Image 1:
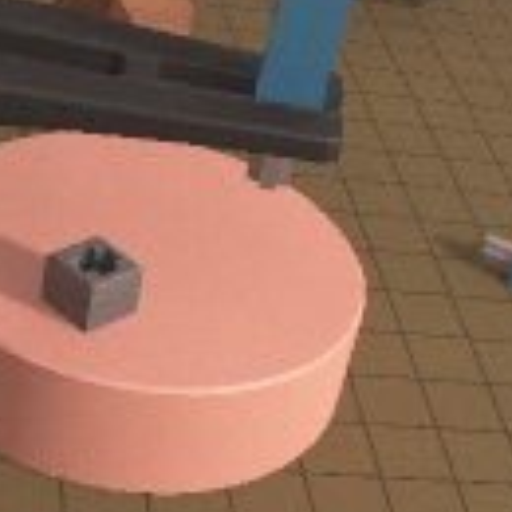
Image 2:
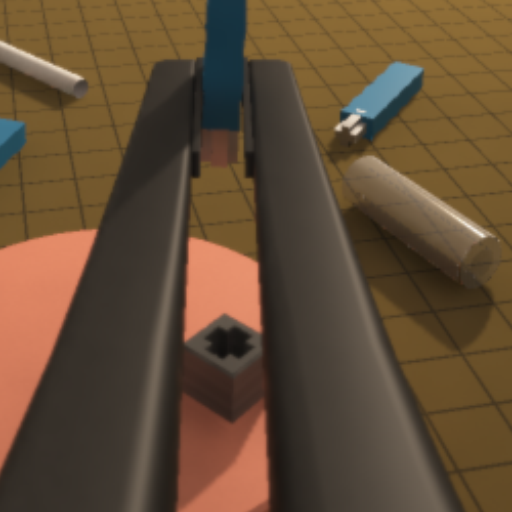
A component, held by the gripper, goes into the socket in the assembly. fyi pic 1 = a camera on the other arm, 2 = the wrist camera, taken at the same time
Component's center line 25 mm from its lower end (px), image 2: (226, 4)
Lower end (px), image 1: (266, 178)
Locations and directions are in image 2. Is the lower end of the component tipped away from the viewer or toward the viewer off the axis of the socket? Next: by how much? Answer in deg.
Toward, 2.1°
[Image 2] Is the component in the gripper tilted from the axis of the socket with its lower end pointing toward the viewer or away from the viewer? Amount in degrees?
Toward, 2.1°
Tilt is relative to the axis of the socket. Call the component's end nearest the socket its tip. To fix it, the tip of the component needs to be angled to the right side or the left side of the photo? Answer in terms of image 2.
It needs to be angled to the right side.
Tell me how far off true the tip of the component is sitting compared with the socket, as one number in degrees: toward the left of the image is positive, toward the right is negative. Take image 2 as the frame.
1.8°
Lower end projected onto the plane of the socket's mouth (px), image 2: (217, 254)
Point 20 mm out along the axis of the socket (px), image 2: (231, 219)
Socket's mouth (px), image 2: (228, 342)
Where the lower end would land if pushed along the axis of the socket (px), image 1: (242, 282)
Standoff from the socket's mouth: 17.3 mm
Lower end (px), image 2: (218, 158)
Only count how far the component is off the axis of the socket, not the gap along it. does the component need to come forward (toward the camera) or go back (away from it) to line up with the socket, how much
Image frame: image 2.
forward, 21.0 mm
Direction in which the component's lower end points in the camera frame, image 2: [-0.03, 0.95, 0.32]
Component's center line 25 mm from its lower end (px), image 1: (308, 17)
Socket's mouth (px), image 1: (95, 259)
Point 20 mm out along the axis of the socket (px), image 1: (114, 137)
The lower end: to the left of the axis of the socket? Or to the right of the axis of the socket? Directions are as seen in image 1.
Right
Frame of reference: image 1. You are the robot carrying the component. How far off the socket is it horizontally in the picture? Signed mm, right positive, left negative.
+21.0 mm
